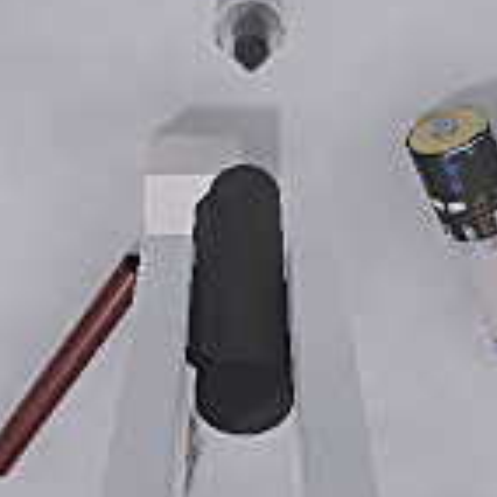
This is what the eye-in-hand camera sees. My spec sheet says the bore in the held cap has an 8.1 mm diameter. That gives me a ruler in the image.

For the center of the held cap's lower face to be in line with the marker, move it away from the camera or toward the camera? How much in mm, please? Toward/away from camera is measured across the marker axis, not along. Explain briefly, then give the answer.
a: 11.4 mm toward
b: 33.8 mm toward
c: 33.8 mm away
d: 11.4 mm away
Leading end at [244, 194], marker at [251, 66]
Gap along the axis ≈ 21.2 mm
Pushed straight on, it lands at [243, 129]
Its miss has a component of 62.8 px away from the camera
Scale that way ≈ 5.5 px/mm
Offset = 62.8 / 5.5 = 11.4 mm
So: a
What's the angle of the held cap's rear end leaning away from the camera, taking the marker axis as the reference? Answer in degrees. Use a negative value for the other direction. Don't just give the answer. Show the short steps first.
If it were straight, the held cap would be seen about 31° from end-on
It's seen about 32° from end-on
Its rear end leans 32 - 31 = 1° away from the camera, so its leading end points toward the camera
So: 1
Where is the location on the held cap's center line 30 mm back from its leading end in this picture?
[244, 336]
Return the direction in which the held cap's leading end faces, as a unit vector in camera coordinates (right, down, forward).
[0.00, -0.40, 0.92]
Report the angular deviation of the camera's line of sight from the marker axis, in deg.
23°
